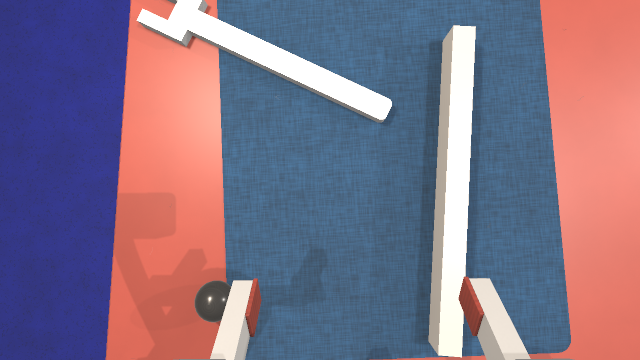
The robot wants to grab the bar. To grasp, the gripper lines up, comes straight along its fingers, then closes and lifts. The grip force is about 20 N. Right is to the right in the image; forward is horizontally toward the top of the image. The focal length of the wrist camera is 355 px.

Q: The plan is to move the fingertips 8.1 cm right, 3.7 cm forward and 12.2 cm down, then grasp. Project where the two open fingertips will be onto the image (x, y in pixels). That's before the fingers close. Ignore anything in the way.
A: [400, 200] and [510, 198]

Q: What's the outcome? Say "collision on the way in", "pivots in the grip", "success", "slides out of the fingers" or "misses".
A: success

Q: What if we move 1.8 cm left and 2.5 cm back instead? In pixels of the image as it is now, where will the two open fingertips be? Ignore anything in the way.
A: [214, 350] and [415, 350]

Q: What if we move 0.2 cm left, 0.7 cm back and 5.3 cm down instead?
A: [275, 278] and [422, 276]
